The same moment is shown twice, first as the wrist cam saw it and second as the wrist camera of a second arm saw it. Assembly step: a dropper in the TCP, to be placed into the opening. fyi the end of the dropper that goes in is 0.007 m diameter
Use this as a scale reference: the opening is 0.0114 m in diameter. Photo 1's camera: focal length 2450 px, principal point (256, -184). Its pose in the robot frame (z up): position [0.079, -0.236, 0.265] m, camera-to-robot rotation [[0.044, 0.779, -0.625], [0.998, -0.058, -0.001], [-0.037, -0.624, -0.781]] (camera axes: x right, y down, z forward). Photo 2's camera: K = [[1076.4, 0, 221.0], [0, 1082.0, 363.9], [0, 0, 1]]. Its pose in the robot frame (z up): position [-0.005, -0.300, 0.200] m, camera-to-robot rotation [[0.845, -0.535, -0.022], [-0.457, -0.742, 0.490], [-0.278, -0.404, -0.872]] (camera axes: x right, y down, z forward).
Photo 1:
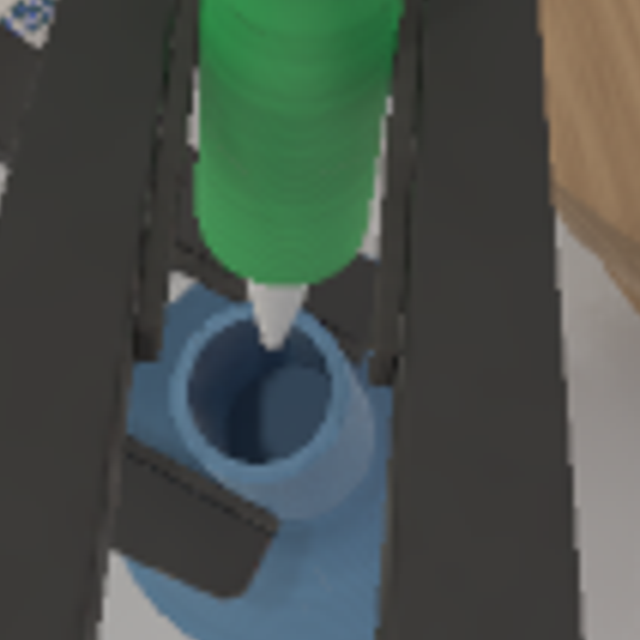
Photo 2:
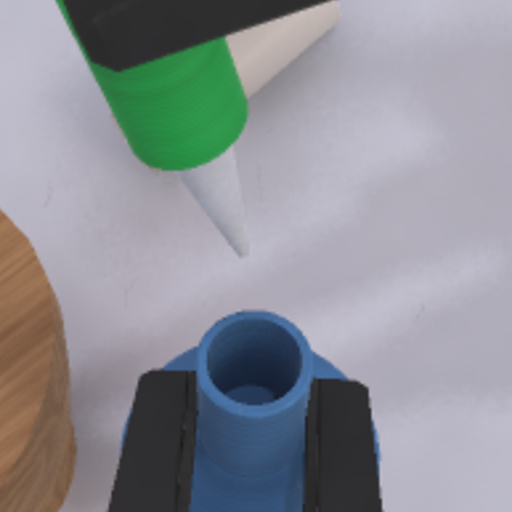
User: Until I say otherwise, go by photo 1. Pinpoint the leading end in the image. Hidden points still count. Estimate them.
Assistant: (272, 338)
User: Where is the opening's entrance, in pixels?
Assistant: (259, 389)
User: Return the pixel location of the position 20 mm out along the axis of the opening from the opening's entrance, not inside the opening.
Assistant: (219, 335)
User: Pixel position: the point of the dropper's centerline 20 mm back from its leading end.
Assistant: (283, 209)
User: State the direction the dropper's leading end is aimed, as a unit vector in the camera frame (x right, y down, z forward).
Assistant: [-0.03, 0.58, 0.81]
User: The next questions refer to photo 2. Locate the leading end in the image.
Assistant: (243, 251)
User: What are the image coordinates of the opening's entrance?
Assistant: (254, 360)
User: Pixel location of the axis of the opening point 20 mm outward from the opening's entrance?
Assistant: (258, 274)
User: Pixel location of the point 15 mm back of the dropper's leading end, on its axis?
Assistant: (203, 159)
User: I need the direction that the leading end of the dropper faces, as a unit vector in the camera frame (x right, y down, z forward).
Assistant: [0.26, 0.48, 0.84]
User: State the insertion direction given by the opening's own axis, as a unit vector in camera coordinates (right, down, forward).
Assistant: [0.01, 0.43, 0.90]
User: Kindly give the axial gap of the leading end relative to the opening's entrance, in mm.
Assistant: 19
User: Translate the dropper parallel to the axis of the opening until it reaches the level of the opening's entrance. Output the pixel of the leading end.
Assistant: (241, 335)
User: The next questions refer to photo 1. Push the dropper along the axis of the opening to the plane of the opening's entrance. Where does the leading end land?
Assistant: (305, 389)
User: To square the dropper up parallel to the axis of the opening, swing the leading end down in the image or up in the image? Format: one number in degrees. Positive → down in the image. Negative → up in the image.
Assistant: -12
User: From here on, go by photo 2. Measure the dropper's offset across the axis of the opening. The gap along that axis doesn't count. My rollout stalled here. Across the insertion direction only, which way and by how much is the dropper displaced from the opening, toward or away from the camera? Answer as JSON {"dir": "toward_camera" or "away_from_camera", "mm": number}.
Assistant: {"dir": "away_from_camera", "mm": 3}
